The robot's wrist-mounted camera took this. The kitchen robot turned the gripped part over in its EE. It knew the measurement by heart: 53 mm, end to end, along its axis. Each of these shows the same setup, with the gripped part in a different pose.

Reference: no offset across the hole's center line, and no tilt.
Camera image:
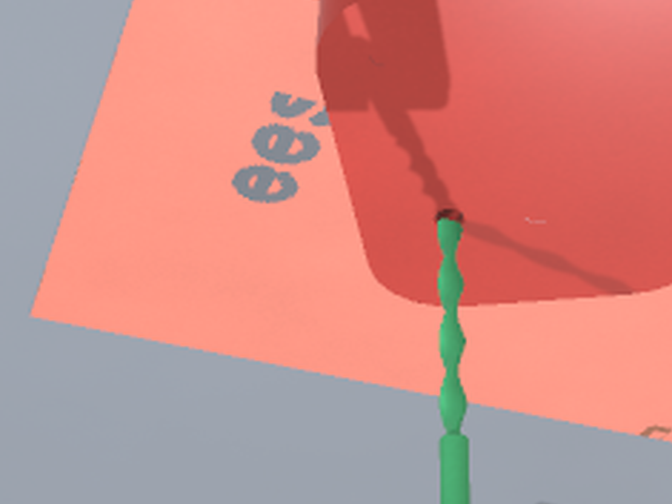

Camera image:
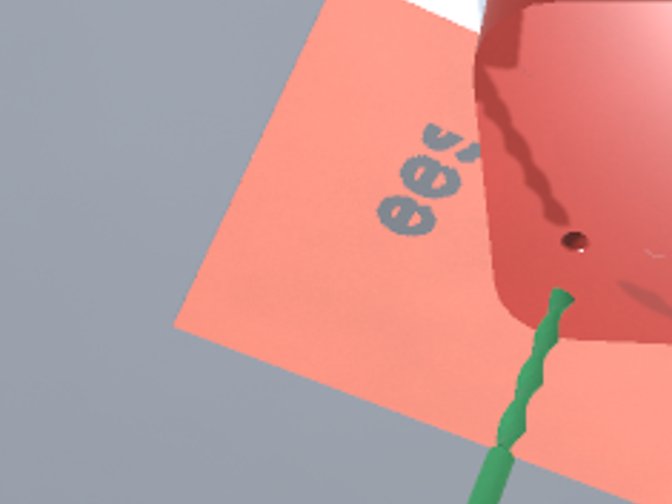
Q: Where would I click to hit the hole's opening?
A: [575, 242]
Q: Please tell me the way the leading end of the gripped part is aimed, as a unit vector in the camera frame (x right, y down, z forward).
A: [0.29, -0.53, 0.80]

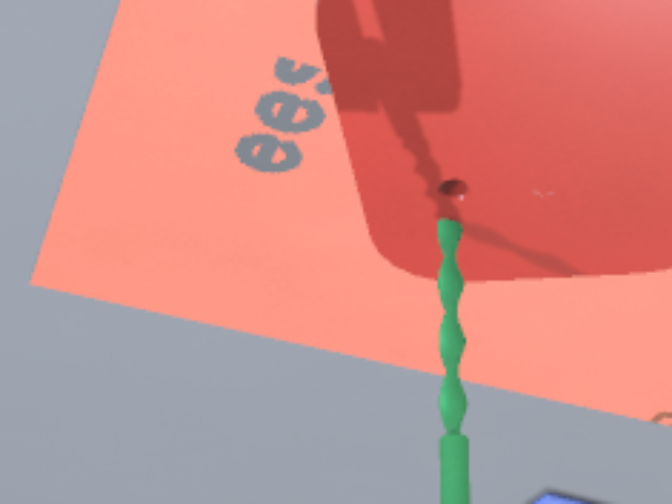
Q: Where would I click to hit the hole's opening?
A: [454, 189]
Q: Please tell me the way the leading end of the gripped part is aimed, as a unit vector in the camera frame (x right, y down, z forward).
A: [-0.03, -0.77, 0.63]

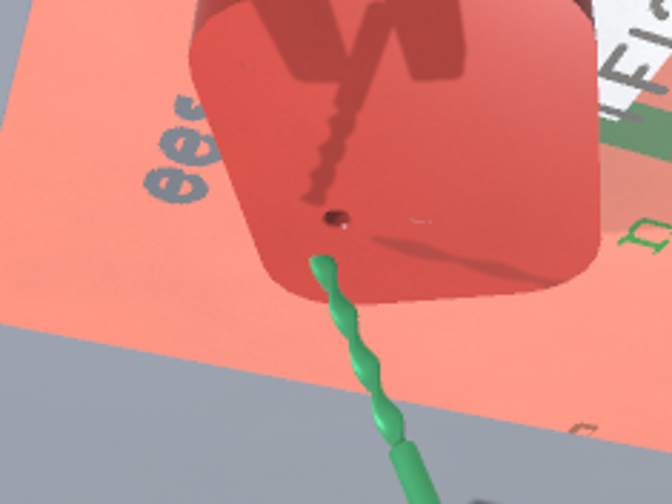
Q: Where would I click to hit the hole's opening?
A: [337, 219]
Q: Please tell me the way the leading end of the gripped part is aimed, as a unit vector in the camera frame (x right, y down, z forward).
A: [-0.38, -0.66, 0.64]

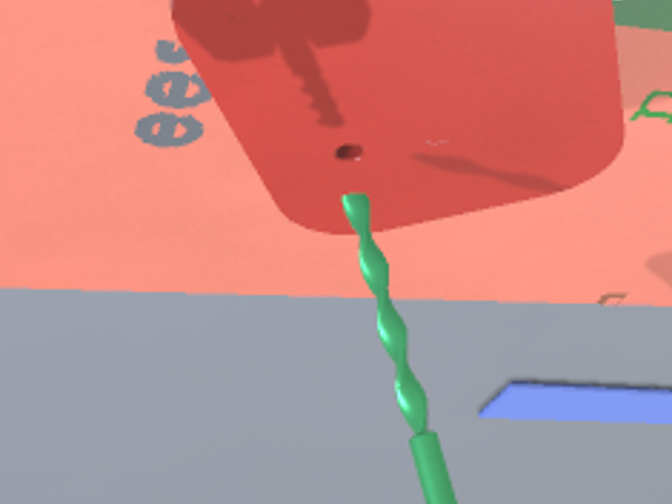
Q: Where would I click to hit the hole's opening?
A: [349, 153]
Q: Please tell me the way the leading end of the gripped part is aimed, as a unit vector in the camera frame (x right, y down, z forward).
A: [-0.29, -0.87, 0.40]
